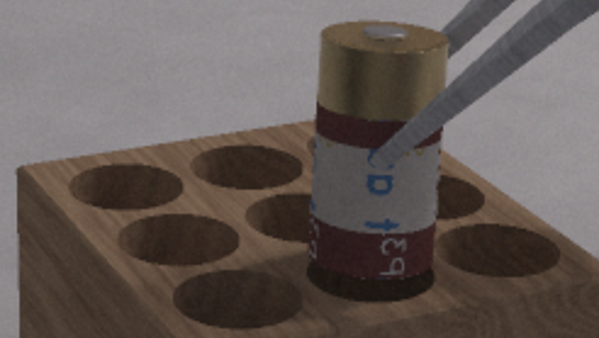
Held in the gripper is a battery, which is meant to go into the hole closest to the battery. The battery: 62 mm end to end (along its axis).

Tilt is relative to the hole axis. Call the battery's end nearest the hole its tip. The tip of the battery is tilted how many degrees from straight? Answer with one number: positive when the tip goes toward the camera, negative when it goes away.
+6°
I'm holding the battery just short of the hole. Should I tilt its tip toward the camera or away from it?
Away from the camera.
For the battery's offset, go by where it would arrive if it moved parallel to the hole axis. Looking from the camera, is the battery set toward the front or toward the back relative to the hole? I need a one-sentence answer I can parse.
It is set toward the back.
